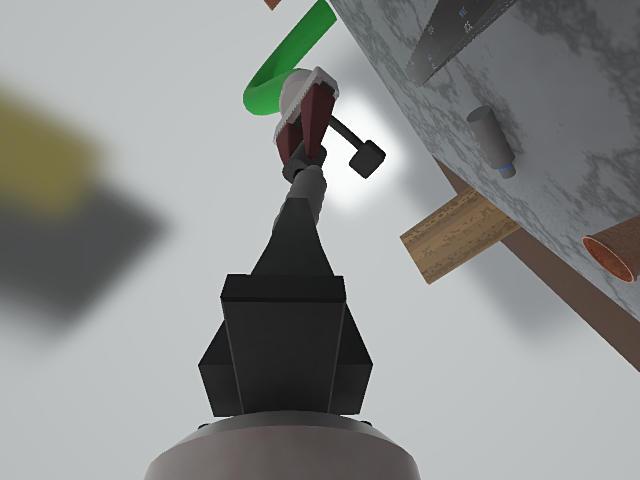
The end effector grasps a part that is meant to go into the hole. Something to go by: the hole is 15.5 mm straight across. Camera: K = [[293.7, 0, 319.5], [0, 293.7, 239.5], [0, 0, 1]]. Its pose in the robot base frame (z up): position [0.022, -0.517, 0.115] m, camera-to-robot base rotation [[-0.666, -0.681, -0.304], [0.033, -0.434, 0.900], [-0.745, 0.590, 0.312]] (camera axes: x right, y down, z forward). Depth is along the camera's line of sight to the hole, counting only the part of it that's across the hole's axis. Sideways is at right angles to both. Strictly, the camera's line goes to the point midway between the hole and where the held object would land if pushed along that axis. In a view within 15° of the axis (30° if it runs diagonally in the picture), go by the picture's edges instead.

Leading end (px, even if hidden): (314, 173)
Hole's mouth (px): (301, 176)
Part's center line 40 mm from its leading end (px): (306, 196)
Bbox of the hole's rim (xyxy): [293, 168, 310, 185]
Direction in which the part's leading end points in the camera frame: [0.13, -0.58, 0.81]
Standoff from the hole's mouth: 11.5 mm
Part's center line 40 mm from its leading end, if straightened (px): (304, 194)
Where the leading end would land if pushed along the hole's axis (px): (316, 168)
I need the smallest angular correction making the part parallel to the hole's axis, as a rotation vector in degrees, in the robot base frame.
[0, 0, 2]
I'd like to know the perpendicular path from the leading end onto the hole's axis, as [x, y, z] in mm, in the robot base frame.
[2.8, 2.9, 15.2]
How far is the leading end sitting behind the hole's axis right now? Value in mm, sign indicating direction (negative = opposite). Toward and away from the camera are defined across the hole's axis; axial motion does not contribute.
-13.4
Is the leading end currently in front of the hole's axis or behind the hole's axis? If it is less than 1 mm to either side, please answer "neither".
In front
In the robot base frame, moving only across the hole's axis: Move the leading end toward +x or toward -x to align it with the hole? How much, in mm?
+x, 2.8 mm
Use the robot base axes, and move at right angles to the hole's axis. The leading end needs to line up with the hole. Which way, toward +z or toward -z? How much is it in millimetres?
+z, 15.2 mm
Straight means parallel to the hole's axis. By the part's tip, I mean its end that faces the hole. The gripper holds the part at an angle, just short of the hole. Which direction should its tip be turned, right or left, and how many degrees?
Right, 2.0 degrees
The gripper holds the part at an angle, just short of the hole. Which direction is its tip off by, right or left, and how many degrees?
Left, 2.0 degrees
